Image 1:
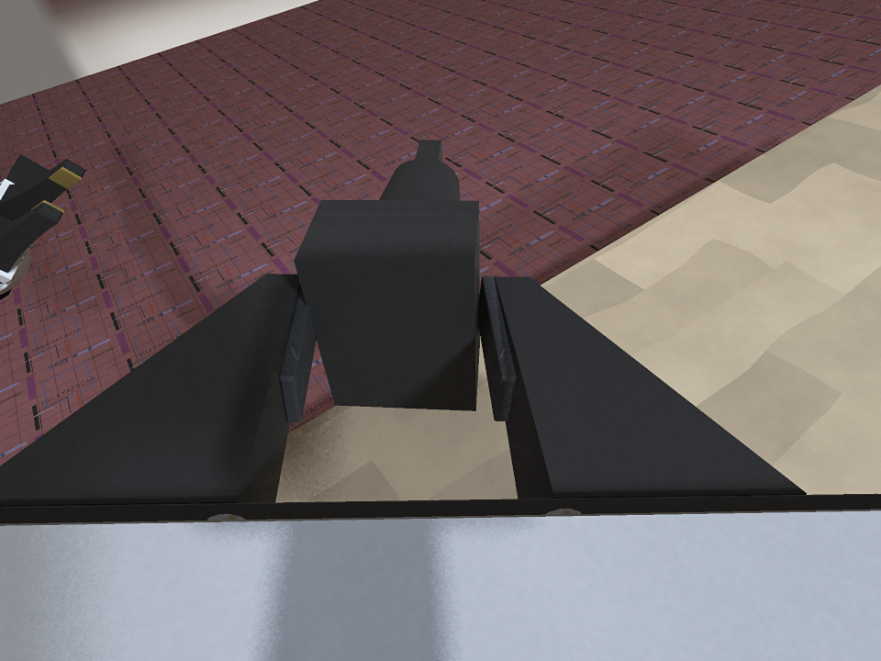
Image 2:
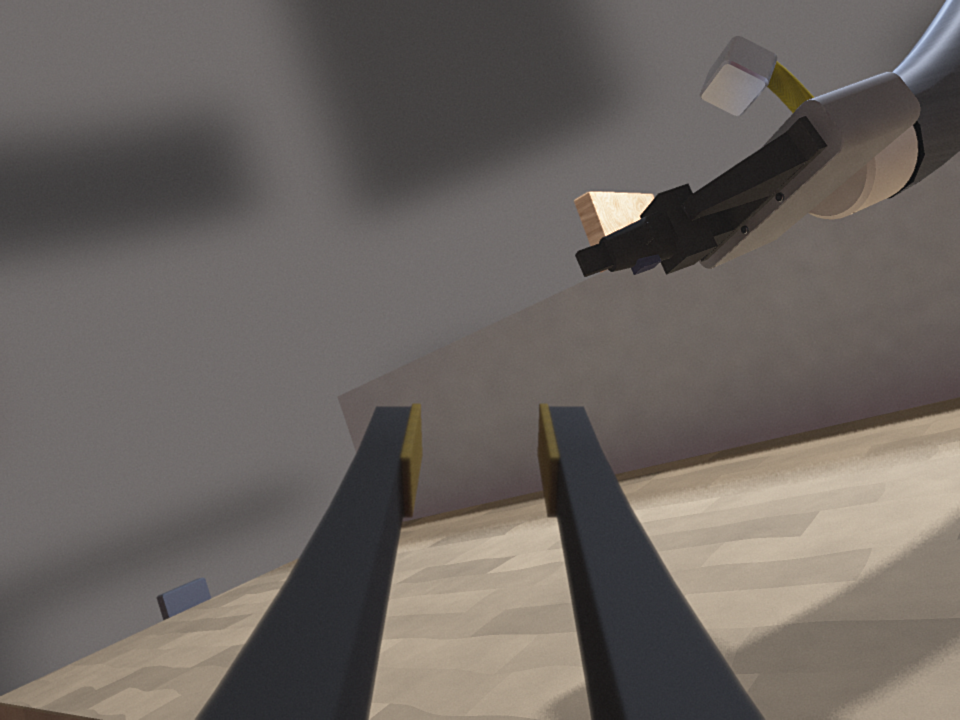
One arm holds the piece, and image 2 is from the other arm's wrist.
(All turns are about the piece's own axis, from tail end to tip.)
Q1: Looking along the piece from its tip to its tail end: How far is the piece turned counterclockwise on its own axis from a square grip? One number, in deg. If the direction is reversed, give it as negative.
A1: -6

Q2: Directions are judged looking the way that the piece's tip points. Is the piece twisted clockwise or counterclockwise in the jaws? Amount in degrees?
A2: 6° counterclockwise

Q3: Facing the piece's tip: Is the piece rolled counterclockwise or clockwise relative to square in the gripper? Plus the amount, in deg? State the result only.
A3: 6° clockwise
